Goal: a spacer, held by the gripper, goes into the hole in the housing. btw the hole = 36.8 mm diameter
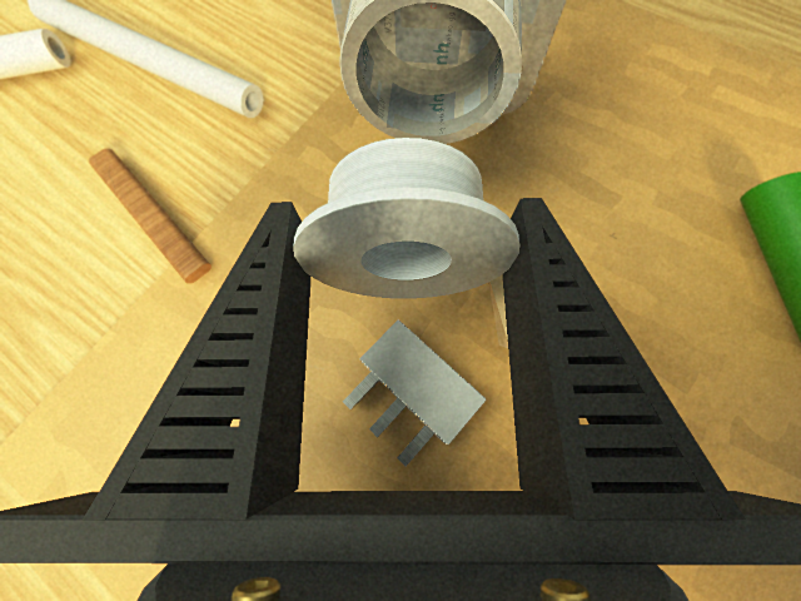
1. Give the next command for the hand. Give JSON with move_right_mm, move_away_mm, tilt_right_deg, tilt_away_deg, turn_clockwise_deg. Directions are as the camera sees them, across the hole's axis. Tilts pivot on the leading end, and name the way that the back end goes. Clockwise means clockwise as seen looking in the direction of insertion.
{"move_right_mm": 2.7, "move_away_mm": -1.2, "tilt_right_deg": -6, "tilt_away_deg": 1, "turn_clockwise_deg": 0}
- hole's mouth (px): [428, 82]
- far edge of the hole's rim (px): [422, 135]
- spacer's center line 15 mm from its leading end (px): [406, 253]
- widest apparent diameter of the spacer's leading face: 152 px
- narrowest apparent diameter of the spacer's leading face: 93 px
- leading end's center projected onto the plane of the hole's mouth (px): [417, 84]
